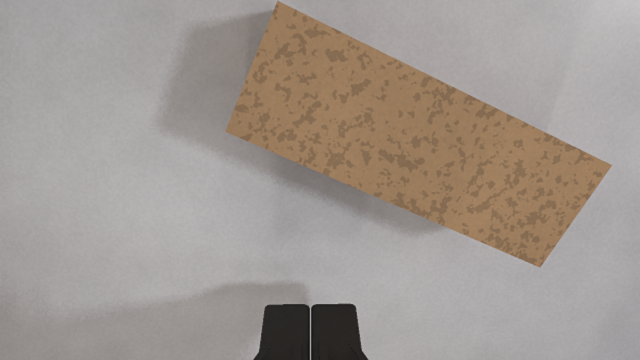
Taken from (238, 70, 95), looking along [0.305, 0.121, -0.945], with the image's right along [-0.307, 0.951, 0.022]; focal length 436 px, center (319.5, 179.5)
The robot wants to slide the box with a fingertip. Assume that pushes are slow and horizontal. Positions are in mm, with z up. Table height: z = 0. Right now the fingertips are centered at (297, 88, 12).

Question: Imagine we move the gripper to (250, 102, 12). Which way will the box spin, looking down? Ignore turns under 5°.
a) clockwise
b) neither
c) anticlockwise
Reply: c

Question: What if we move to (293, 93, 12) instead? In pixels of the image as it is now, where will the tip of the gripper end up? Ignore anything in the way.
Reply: (334, 311)

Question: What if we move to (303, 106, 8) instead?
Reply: (372, 343)

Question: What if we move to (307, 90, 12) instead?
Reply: (303, 354)
